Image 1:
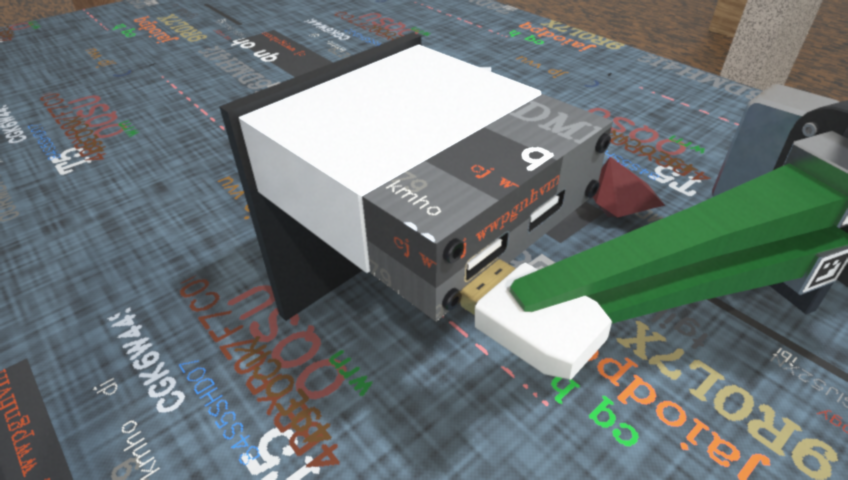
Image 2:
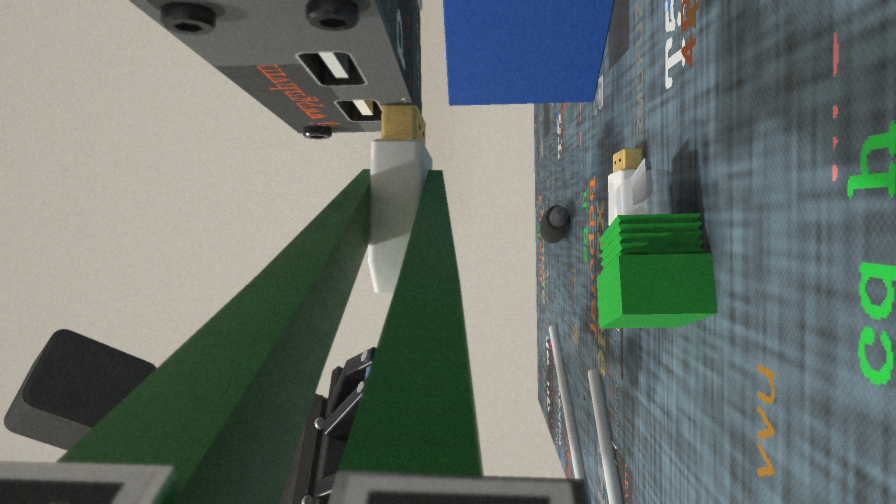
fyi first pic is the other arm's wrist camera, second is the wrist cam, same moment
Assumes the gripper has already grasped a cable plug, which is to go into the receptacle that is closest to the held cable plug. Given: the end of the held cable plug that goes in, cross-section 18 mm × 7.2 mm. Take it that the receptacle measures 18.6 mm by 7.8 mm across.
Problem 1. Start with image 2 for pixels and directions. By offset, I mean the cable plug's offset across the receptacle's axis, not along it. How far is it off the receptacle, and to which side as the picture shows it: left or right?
8.7 mm to the right
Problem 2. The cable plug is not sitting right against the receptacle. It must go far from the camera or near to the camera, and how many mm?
Near to the camera, by 1.6 mm.
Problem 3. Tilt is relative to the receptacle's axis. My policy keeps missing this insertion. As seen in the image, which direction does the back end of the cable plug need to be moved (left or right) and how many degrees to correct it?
Right, 2 degrees
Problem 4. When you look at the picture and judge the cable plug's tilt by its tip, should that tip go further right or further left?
The tip should go further left.
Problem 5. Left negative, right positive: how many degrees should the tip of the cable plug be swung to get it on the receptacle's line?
-2°
